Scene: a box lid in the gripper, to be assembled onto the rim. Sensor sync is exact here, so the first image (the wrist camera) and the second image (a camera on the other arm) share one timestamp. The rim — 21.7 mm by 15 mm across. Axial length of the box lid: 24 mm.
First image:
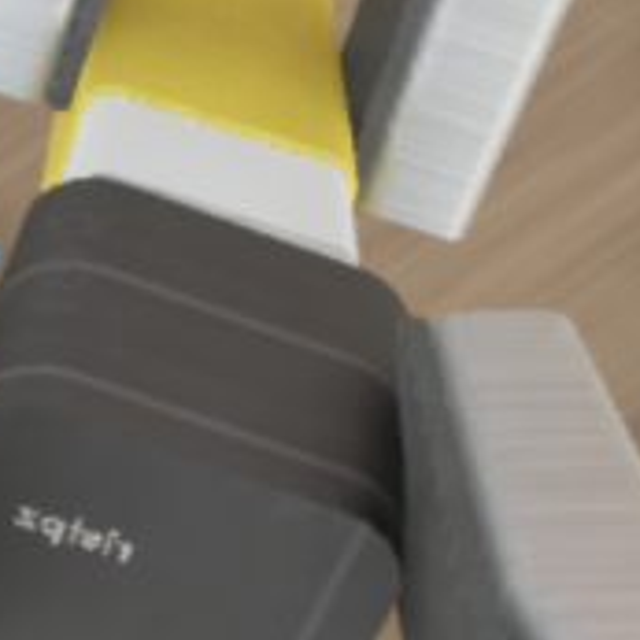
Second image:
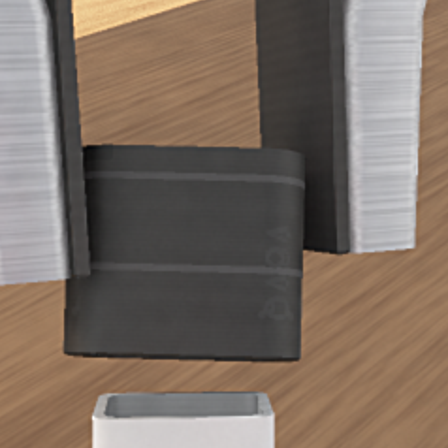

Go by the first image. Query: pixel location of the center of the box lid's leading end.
(191, 337)

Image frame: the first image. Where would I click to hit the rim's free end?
(192, 298)

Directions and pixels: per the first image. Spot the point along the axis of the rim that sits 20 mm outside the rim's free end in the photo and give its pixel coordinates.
(188, 445)

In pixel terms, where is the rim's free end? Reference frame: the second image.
(182, 404)

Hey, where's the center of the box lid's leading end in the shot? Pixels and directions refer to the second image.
(182, 358)

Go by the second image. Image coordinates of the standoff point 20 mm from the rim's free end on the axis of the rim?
(180, 243)

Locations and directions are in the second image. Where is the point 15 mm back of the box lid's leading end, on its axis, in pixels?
(185, 237)

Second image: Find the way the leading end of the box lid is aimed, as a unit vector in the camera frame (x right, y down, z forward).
[-0.03, 1.00, -0.03]

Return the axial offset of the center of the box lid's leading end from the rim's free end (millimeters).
5.8

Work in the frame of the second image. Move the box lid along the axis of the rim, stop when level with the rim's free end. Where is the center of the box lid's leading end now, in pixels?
(182, 404)

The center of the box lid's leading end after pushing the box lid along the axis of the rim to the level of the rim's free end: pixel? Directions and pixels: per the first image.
(192, 298)

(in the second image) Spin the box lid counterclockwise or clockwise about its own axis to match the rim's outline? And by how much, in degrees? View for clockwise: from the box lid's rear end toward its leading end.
1° counterclockwise

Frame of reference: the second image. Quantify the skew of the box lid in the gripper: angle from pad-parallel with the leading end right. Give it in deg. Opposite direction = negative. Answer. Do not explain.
-8

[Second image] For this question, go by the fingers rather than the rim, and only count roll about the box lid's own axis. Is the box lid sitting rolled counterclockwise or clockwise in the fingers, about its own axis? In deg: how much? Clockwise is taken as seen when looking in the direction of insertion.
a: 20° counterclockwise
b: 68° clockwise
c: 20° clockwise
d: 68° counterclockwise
c

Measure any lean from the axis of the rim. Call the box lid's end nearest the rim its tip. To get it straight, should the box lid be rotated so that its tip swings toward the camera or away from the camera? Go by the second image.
Away from the camera
